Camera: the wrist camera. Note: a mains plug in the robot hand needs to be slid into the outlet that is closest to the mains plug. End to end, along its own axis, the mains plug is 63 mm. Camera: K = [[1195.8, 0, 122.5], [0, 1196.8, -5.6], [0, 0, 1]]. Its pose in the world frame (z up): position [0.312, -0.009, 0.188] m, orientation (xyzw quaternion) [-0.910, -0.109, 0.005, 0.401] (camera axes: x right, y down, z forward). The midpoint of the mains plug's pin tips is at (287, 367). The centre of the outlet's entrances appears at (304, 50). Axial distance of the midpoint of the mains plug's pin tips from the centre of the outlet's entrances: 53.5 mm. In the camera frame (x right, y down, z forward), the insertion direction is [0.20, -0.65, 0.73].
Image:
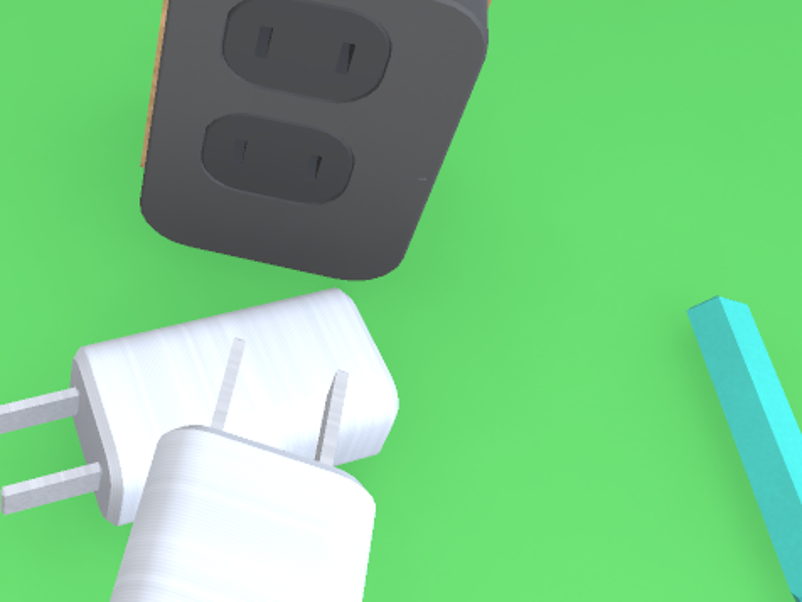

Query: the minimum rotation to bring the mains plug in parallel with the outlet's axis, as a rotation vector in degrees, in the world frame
[1, 0, 5]
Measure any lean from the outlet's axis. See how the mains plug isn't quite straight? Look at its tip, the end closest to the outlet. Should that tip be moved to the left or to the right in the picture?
Left
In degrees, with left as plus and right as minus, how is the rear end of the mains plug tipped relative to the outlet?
+5°
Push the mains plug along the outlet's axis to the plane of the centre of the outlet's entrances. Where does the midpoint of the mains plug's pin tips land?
(322, 62)
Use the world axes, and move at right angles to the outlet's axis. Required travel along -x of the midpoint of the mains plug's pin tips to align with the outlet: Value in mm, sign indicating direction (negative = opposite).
3.3
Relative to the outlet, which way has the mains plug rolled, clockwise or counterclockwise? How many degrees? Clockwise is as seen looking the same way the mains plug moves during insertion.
0 degrees
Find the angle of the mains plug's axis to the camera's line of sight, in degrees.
58 degrees
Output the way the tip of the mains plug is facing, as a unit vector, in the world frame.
[0.09, 1.00, -0.01]
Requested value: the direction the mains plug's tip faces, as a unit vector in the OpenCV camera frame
[0.29, -0.63, 0.72]
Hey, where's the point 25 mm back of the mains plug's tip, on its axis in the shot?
(242, 565)
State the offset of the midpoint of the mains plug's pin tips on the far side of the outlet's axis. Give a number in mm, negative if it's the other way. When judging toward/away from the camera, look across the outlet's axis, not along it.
2.1
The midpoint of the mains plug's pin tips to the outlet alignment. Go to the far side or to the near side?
Near side
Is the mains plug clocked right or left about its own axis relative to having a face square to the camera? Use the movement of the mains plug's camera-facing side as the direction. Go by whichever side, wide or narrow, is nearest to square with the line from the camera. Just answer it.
Right
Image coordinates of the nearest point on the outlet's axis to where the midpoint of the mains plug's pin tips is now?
(263, 353)
